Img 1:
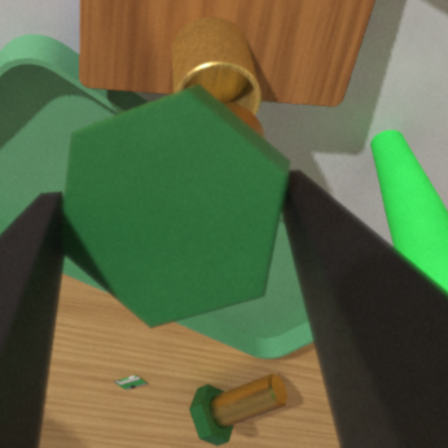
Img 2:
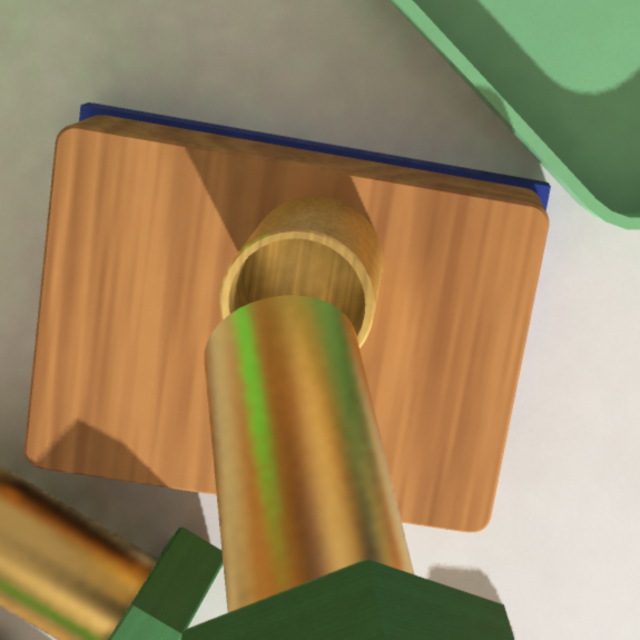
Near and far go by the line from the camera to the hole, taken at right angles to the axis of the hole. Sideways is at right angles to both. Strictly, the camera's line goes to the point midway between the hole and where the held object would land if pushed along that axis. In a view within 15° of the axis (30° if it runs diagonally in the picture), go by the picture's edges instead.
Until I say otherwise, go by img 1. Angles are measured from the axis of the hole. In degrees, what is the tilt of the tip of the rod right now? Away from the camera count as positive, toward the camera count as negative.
+28°
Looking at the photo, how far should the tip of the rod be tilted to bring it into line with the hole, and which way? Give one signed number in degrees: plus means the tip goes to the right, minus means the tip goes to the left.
-10°
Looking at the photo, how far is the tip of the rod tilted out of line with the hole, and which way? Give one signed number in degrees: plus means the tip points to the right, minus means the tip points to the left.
10°
